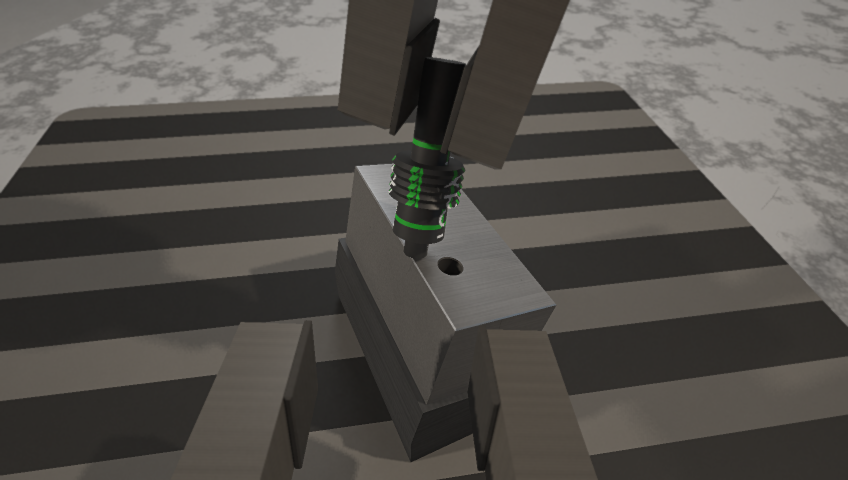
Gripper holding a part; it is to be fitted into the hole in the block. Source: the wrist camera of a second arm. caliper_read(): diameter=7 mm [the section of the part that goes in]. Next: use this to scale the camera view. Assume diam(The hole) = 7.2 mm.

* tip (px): (415, 253)
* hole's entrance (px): (450, 266)
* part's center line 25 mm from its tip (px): (428, 170)
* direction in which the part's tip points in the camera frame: [-0.14, 0.89, 0.43]
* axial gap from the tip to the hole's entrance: 1 mm
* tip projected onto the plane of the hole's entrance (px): (414, 255)
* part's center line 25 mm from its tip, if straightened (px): (434, 181)
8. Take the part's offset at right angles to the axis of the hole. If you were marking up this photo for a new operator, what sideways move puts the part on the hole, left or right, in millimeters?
Right, 11 mm
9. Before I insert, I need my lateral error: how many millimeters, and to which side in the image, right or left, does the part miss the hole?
11 mm, left
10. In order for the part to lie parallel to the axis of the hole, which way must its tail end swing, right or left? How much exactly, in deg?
right, 6 deg
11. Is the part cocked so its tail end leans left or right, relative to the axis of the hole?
left
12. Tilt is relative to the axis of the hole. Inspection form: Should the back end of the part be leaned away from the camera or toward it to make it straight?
The back end should be leaned 14° toward the camera.
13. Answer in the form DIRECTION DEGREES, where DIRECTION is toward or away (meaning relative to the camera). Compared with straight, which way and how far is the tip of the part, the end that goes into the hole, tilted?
toward 14
